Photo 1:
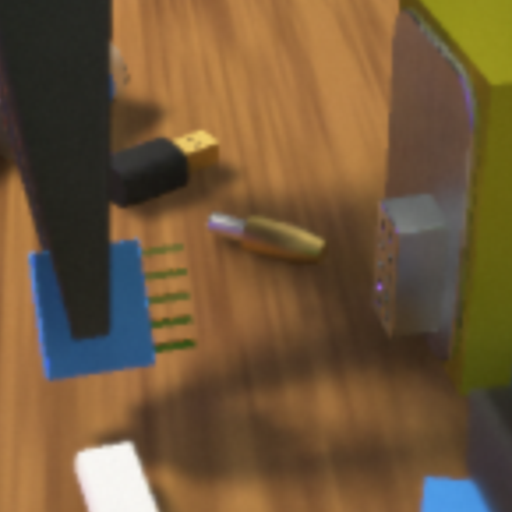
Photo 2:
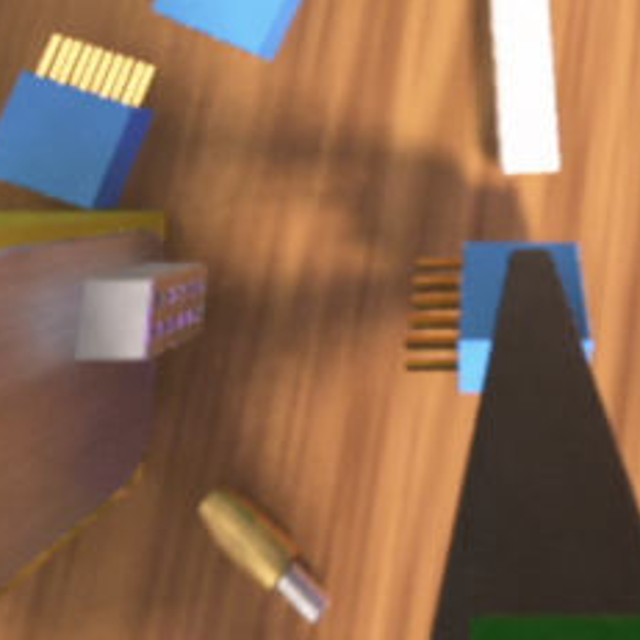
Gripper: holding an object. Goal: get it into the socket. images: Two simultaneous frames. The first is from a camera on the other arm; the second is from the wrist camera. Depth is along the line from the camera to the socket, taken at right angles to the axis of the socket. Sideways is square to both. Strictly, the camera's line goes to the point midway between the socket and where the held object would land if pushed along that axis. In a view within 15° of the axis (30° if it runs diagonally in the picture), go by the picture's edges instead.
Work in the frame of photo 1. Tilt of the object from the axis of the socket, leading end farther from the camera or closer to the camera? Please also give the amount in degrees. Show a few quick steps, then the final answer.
If it were straight, the object would be seen about 81° from end-on
It's seen about 81° from end-on
Its back end leans 81 - 81 = 0°
Final answer: 0°

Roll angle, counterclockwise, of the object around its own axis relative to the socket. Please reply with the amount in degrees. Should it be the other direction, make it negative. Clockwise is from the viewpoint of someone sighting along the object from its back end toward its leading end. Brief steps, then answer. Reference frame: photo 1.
Across its leading end, its midline runs from (180, 243) to (194, 345)
Matched to the socket, that would run from (186, 252) to (188, 335)
So it's rolled about 33° counterclockwise
Final answer: 33

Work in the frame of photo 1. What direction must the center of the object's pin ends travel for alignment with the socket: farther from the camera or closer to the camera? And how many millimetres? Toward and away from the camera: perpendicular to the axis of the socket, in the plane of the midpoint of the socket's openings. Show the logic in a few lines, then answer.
Photo 1: leading end at (187, 294), socket at (384, 270)
Photo 2: leading end at (411, 312), socket at (179, 307)
Let g be the gap along the axis, d the offset away from photo 1's camera, and s the offset downward in photo 1
s ≈ -1.0 mm
In photo 1 it looks 41.9 mm out along the axis: 0.96 g + 0.29 d = 41.9
In photo 2 it looks 0.8 mm across the axis (down is positive): 0.71 d - 0.7 s = 0.8
Solving: g = 43.6 mm, d = 0.1 mm
Final answer: Closer, 0.1 mm

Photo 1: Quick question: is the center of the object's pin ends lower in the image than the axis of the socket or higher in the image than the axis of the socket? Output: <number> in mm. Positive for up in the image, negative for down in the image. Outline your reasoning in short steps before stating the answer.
Leading end at (187, 294), socket at (384, 270)
Gap along the axis ≈ 43.7 mm
Pushed straight in, it lands at (383, 265)
Its miss has a component of 4.5 px up in the image
Scale that way ≈ 4.62 px/mm
Offset = 4.5 / 4.62 = 1.0 mm
Final answer: 1.0

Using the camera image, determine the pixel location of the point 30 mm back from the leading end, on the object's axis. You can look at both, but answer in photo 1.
(46, 315)

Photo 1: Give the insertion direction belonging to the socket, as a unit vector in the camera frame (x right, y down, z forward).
[0.99, -0.14, 0.09]

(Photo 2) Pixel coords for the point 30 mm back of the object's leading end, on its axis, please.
(572, 312)

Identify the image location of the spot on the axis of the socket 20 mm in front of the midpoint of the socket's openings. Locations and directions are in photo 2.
(286, 307)

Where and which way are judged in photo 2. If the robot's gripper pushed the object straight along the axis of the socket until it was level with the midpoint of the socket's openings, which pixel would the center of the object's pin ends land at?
(178, 312)
